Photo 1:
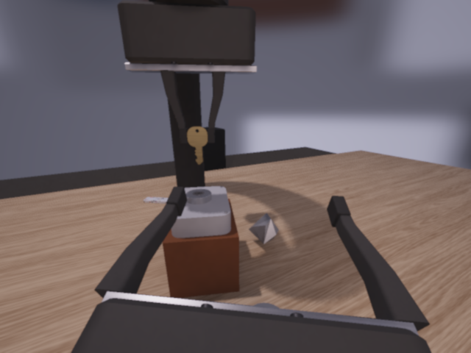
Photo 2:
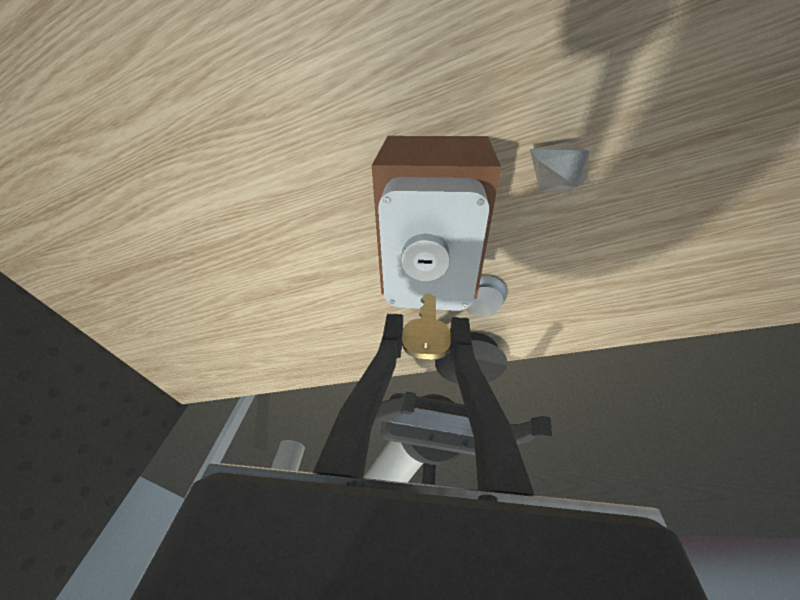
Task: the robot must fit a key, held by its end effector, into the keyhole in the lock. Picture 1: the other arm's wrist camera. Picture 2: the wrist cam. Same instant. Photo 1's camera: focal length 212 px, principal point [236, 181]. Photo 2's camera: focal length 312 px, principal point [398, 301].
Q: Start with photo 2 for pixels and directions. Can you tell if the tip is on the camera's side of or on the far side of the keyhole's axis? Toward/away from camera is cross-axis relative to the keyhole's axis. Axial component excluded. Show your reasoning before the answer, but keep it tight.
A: Photo 2: tip at [428, 294], keyhole at [425, 261]
Photo 1: tip at [199, 163], keyhole at [198, 193]
Let g be the gap along the axis, d the offset away from photo 2's camera, and s the offset to the right in photo 2
s ≈ 3.1 mm
In photo 2 it looks 17.6 mm out along the axis: 0.55 g + 0.84 d - 0.01 s = 17.6
In photo 1 it looks 34.2 mm out along the axis: 0.93 g - 0.37 d - 0.03 s = 34.2
Solving: g = 35.9 mm, d = -2.5 mm
So: camera's side

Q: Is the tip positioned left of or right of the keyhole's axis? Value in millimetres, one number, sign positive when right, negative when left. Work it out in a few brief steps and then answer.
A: Tip at [428, 294], keyhole at [425, 261]
Gap along the axis ≈ 36.0 mm
Pushed straight in, it lands at [430, 258]
Its miss has a component of 4.9 px right
Scale that way ≈ 1.59 px/mm
Offset = 4.9 / 1.59 = 3.1 mm
So: 3.1

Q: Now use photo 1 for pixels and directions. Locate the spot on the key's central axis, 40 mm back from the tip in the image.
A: [197, 129]

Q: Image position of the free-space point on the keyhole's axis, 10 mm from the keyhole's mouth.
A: [197, 185]

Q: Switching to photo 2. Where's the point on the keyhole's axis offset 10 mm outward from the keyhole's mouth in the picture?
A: [424, 270]

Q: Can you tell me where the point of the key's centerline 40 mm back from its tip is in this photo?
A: [425, 352]

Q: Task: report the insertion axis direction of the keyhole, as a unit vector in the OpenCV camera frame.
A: [0.11, -0.65, 0.75]

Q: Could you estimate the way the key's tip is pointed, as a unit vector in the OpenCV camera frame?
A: [0.10, -0.65, 0.75]

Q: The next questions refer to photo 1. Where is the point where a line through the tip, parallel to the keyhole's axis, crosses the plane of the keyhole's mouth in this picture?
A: [201, 192]

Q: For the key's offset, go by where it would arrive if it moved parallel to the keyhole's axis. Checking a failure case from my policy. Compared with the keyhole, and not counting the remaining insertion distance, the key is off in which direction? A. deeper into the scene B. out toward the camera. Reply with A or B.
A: A

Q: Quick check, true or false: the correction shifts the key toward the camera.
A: True

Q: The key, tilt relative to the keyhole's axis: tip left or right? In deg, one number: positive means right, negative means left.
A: 0
